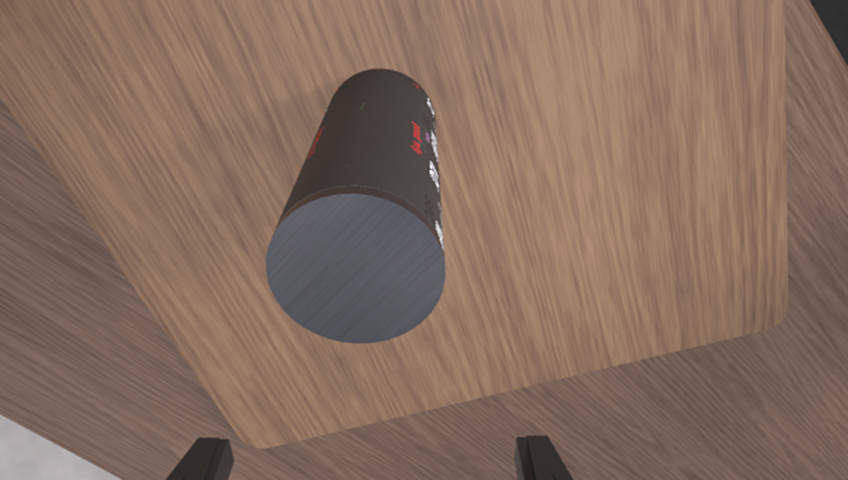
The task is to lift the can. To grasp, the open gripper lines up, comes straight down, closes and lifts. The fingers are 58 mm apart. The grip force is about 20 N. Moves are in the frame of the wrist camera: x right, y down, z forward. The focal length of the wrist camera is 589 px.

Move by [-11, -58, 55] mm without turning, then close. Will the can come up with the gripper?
No
